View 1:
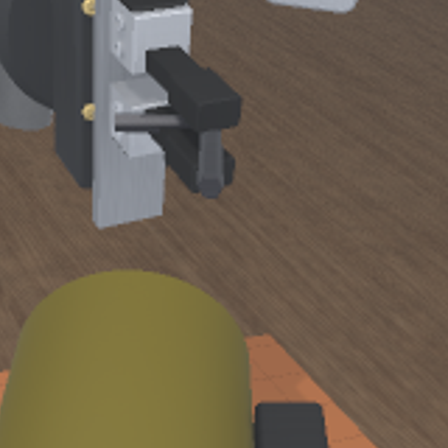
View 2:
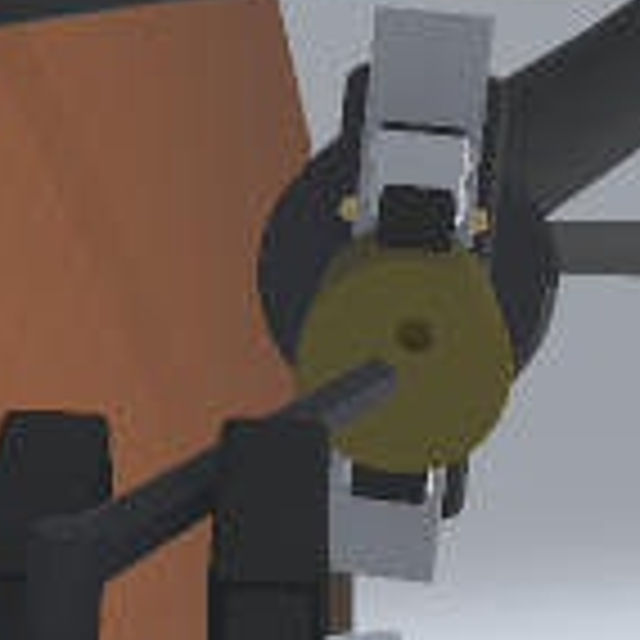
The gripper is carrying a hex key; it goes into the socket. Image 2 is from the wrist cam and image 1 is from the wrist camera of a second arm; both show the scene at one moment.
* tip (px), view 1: (210, 187)
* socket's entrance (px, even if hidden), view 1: (169, 358)
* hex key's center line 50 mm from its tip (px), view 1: (210, 142)
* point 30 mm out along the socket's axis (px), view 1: (175, 250)
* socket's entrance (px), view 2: (414, 336)
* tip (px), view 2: (377, 378)
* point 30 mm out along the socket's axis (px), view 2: (414, 376)
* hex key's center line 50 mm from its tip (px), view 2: (215, 475)
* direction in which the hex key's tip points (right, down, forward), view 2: [0.36, -0.07, 0.93]
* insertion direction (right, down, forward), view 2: [0.10, -0.10, 0.99]
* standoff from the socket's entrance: 6.26 cm
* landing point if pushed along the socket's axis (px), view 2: (387, 294)
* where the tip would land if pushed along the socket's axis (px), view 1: (210, 384)
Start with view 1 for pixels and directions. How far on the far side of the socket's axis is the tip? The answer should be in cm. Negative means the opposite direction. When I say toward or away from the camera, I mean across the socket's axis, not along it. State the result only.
0.48
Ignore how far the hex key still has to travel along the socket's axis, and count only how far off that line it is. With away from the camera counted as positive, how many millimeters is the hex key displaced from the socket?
4.8 mm
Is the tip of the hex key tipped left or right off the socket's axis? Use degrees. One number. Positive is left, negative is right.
1
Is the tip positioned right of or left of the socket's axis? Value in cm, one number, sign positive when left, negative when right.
-0.63
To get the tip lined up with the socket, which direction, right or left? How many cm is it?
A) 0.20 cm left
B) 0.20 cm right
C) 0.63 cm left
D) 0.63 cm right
C
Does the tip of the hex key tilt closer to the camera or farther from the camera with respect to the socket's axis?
closer
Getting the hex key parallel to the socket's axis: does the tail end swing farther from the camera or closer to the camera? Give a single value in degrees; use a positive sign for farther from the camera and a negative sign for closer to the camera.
-15
